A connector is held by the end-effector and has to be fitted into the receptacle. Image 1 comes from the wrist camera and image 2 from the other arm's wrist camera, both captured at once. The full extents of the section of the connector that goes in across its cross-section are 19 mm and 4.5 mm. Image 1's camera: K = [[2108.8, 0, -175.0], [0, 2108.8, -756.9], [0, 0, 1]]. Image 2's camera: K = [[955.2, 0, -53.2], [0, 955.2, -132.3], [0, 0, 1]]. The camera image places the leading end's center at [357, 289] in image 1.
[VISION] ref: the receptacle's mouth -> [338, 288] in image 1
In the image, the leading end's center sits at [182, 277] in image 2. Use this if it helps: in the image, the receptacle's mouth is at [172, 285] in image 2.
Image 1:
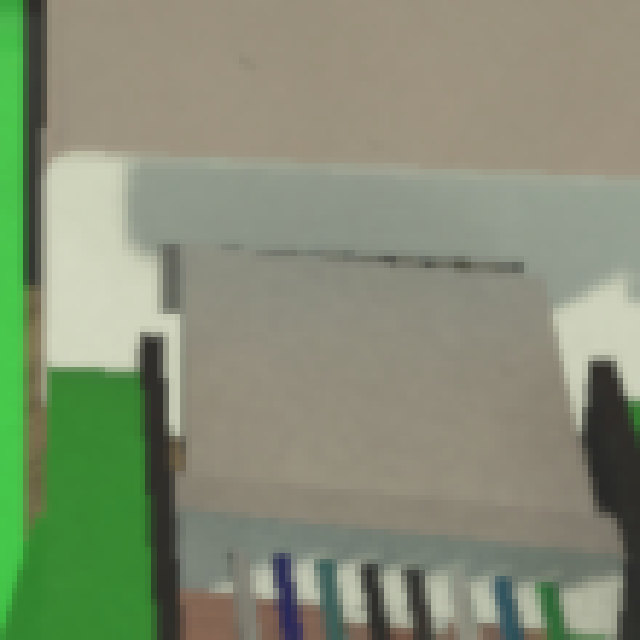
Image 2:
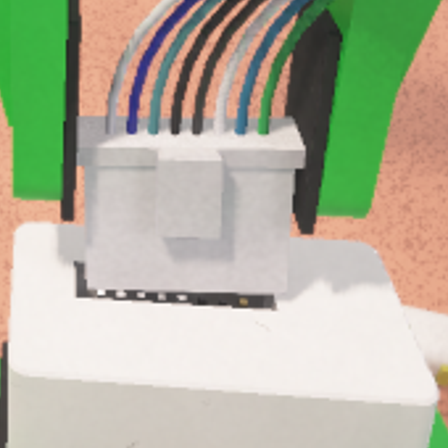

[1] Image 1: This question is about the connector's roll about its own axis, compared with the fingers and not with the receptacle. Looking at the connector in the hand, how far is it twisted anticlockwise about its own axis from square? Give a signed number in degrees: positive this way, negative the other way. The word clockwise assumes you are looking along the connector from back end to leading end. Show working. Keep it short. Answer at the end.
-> Across its leading end, its midline runs from [180, 273] to [539, 305]
Square in the fingers, that would run from [180, 273] to [539, 305]
So it's rolled about 0°
=> 0

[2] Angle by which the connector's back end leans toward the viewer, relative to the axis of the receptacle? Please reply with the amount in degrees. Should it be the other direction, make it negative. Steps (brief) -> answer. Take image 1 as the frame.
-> If it were straight, the connector would be seen about 45° from end-on
It's seen about 44° from end-on
Its back end leans 45 - 44 = 1° toward the viewer, so its leading end points away from the viewer
=> 1

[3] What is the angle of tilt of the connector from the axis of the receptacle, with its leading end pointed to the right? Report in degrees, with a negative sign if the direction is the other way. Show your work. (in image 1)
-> Leading end at [357, 289]
10 mm back along its center line: [376, 445]
If it were straight, that would be at [385, 448]
The difference has a component of 9.0 px to the left
At about 20.42 px/mm, that's 9.0 / 20.42 = 0.4 mm
Its back end leans asin(0.4 / 10) = 2° that way, so its leading end points to the right
=> 2

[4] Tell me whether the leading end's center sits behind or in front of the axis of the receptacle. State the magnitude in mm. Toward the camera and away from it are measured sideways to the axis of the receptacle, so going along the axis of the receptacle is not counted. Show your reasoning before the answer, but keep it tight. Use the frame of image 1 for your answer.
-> Image 1: leading end at [357, 289], receptacle at [338, 288]
Image 2: leading end at [182, 277], receptacle at [172, 285]
Let g be the gap along the axis, d the offset away from image 1's camera, and s the offset to the right in image 1
s ≈ 1.0 mm
In image 1 it looks 0.1 mm out along the axis: 0.71 g + 0.7 d = 0.1
In image 2 it looks 0.9 mm out along the axis: 0.73 g - 0.64 d + 0.23 s = 0.9
Solving: g = 0.6 mm, d = -0.4 mm
=> 0.4 mm in front
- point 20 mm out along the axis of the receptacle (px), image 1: [394, 634]
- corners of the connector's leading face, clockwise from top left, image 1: [181, 241], [542, 272], [536, 338], [179, 306]
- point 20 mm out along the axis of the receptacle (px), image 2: [186, 114]
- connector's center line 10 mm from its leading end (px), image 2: [184, 193]
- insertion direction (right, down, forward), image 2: [0.02, 0.94, 0.35]
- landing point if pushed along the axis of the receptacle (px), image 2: [181, 281]
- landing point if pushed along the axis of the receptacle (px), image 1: [356, 281]
